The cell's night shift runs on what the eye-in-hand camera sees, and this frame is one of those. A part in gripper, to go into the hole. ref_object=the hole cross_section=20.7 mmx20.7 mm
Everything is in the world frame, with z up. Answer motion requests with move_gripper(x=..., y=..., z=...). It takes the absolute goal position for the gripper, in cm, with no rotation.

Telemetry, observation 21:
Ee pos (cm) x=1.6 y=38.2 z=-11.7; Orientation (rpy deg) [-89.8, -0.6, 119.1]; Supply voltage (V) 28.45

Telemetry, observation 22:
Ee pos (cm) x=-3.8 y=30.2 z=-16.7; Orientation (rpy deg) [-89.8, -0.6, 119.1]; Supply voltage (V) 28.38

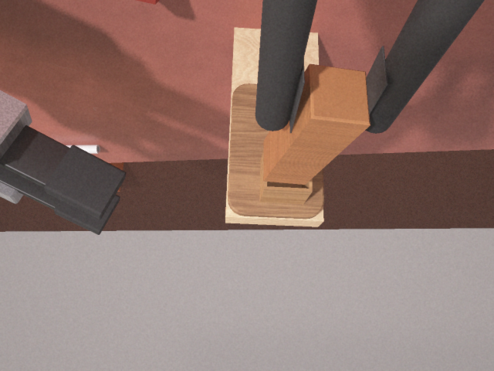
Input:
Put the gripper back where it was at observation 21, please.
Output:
move_gripper(x=1.6, y=38.2, z=-11.7)
